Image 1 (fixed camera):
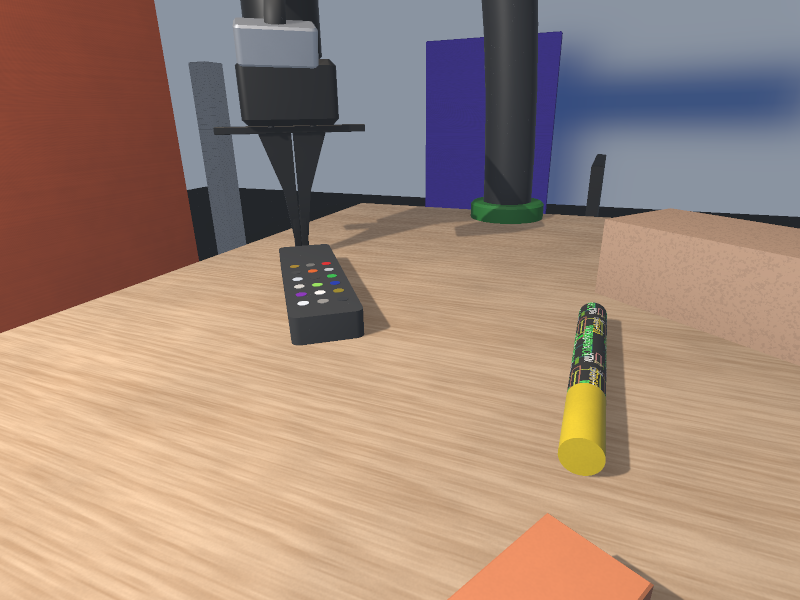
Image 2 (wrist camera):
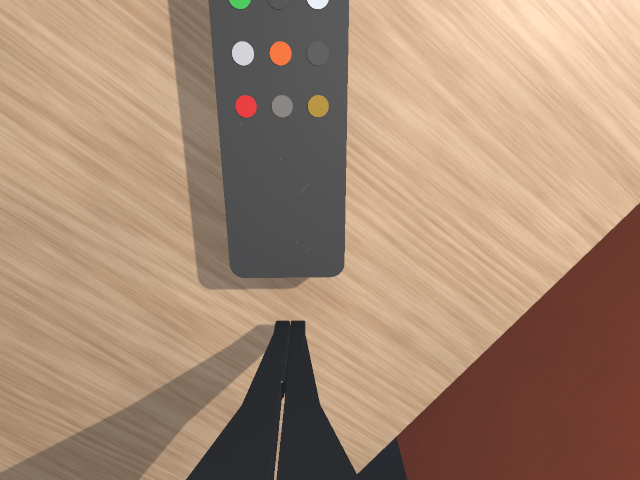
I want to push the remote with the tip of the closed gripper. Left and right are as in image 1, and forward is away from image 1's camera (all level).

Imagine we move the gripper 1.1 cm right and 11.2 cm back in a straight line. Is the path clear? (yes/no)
no
